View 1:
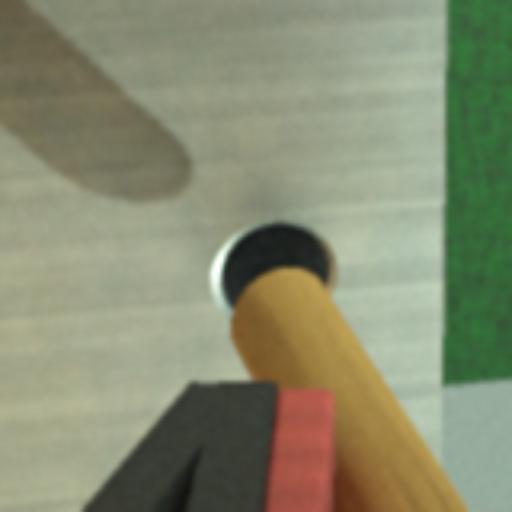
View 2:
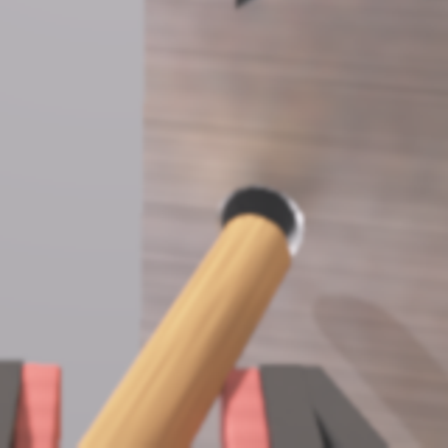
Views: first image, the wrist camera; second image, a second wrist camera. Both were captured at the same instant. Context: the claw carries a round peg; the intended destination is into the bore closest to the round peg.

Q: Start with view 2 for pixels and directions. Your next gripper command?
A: Tilt the round peg's tail end 13° to the right, pivoting on its tip. Then slide it straight in.
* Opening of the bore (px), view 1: (275, 277)
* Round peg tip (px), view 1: (279, 317)
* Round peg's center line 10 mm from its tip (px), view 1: (352, 440)
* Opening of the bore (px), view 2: (259, 225)
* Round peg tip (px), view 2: (256, 250)
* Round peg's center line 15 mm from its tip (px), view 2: (178, 376)
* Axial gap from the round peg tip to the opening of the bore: 3.4 mm
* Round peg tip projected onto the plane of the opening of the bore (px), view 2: (260, 225)
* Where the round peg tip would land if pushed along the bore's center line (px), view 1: (273, 278)
